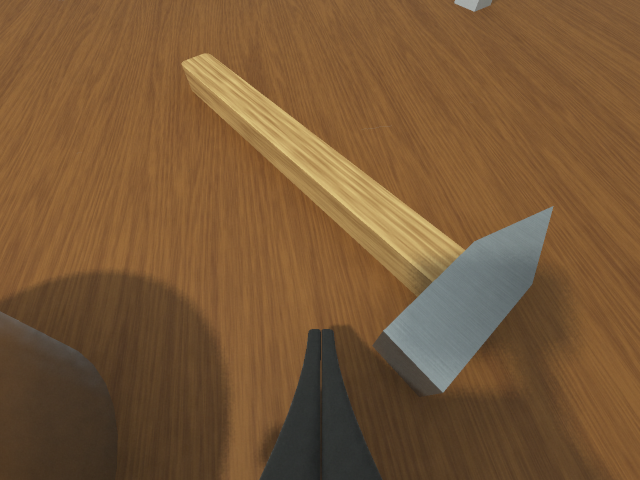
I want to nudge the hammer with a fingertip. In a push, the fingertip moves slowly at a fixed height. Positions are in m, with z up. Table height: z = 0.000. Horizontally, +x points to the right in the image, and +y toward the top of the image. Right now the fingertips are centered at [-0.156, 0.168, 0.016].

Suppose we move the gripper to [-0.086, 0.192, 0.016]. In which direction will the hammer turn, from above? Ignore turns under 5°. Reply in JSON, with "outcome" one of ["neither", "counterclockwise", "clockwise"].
{"outcome": "counterclockwise"}
